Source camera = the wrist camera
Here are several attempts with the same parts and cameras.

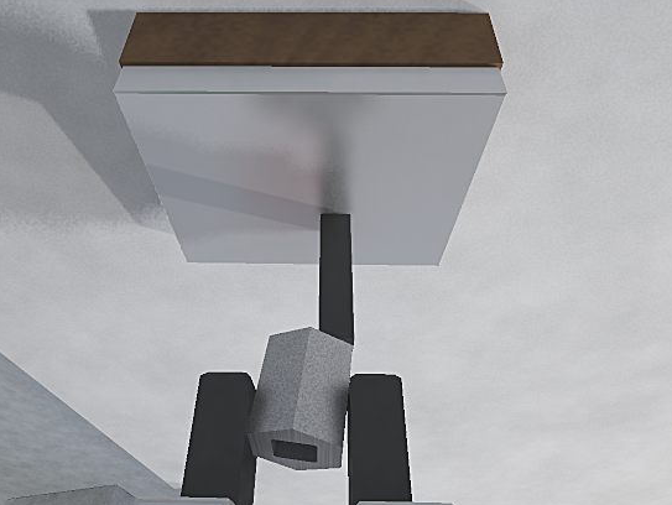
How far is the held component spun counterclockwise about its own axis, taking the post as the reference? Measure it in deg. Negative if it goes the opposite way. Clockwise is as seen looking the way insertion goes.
1
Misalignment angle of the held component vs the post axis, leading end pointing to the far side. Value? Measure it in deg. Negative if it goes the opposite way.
10
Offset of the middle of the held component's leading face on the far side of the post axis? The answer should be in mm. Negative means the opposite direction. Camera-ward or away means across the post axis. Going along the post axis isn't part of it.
-7
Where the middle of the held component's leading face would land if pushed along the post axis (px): [311, 333]
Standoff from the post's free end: 5 mm

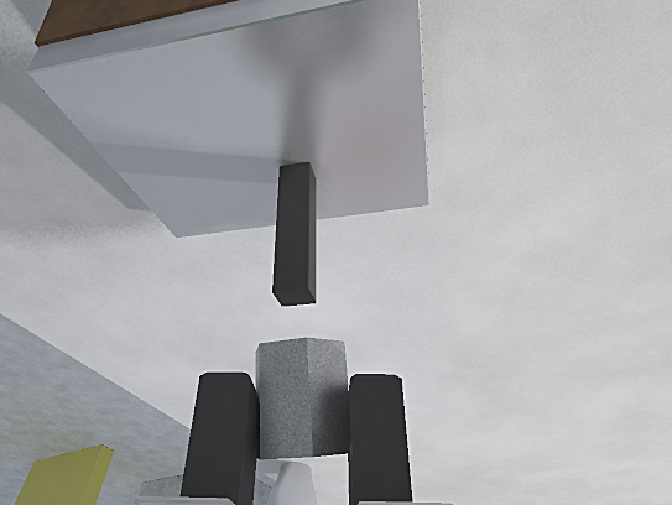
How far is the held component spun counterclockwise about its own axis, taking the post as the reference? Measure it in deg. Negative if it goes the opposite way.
-23
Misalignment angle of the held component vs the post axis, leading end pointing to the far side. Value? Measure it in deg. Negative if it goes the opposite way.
-9
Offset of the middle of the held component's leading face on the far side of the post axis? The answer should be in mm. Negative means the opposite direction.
2
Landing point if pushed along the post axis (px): [299, 300]
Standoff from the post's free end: 12 mm

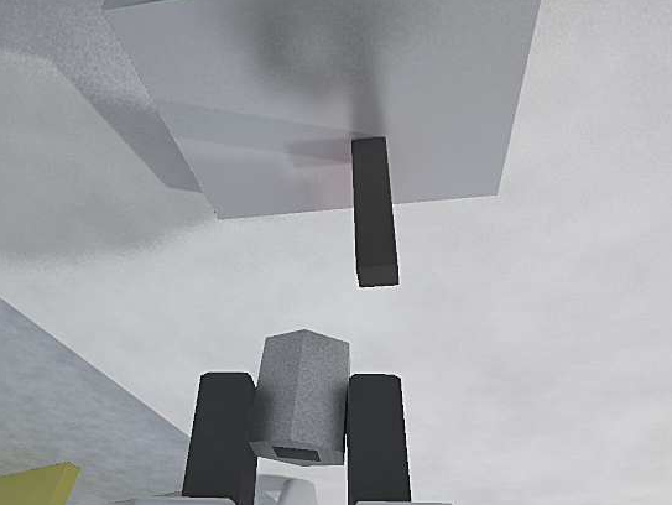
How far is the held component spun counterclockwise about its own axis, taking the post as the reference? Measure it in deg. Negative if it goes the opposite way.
-5
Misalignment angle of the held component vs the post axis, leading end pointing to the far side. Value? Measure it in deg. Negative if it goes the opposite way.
3
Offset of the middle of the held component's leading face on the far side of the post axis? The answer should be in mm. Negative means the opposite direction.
17
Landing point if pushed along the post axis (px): [310, 309]
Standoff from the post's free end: 11 mm

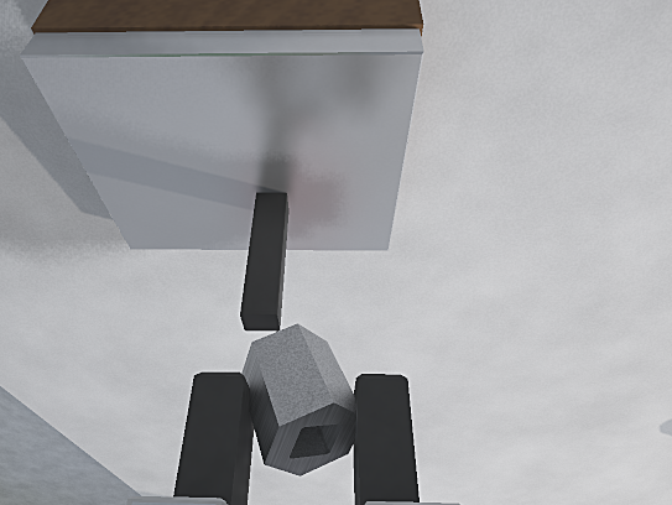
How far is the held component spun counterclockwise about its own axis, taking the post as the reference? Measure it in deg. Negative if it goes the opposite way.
-23
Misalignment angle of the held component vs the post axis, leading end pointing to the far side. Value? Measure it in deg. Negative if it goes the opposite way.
22
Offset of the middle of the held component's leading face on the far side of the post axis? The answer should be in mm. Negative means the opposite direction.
3
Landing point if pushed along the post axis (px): [285, 330]
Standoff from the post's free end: 8 mm

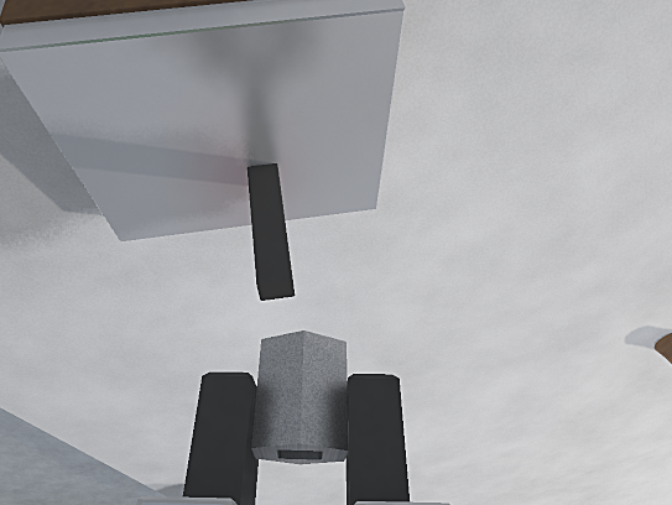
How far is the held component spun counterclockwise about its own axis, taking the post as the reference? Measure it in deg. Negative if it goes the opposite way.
-3
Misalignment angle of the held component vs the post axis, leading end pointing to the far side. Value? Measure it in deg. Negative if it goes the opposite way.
1
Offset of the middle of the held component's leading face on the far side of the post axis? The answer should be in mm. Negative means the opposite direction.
2
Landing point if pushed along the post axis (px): [295, 290]
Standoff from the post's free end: 16 mm

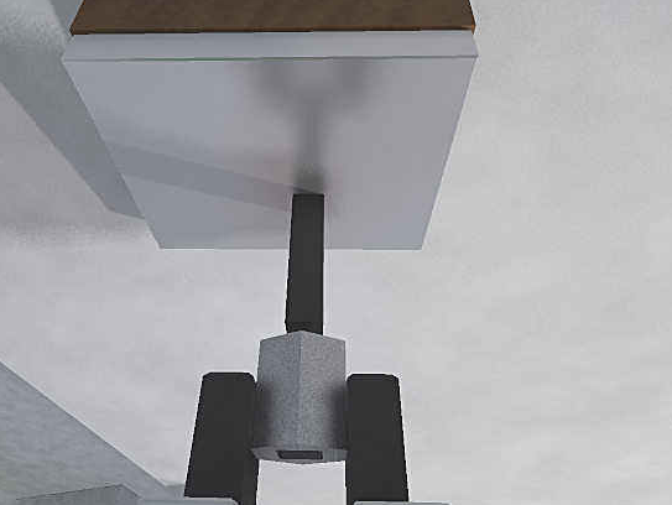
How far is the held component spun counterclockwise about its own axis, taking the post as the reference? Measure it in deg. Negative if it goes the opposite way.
0
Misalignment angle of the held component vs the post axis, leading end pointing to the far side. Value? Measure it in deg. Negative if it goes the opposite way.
0
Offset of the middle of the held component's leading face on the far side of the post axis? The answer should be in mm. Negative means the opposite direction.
0
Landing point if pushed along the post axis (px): [304, 329]
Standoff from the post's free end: 5 mm

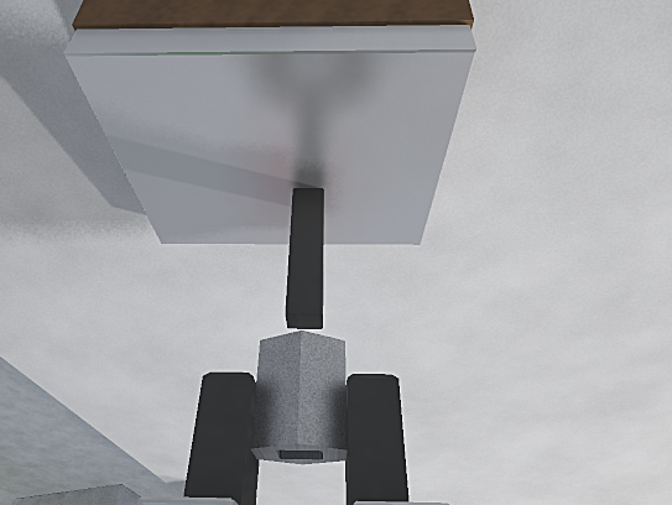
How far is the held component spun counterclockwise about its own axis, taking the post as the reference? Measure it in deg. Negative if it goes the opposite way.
0
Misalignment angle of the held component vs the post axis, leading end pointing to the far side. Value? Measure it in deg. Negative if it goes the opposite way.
0
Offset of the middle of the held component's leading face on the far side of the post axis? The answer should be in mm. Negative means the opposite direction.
0
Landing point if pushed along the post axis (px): [304, 321]
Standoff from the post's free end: 7 mm

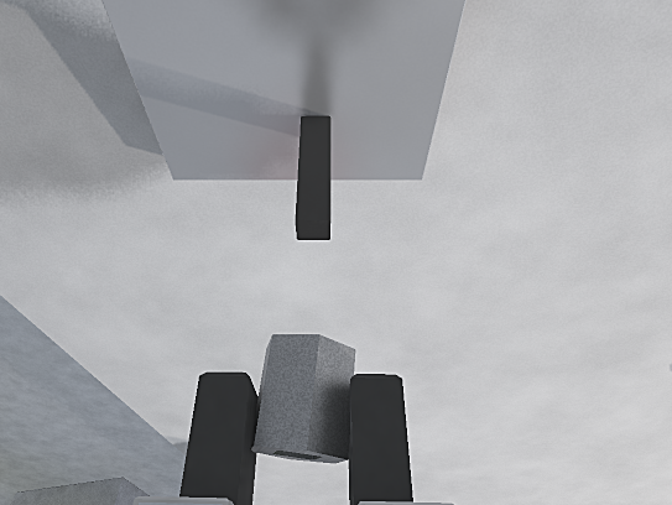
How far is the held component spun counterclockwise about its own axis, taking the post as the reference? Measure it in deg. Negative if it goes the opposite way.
-13
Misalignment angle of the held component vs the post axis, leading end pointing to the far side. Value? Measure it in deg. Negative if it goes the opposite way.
-4
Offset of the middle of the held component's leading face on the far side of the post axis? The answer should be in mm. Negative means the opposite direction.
7
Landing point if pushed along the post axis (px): [312, 245]
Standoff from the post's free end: 31 mm
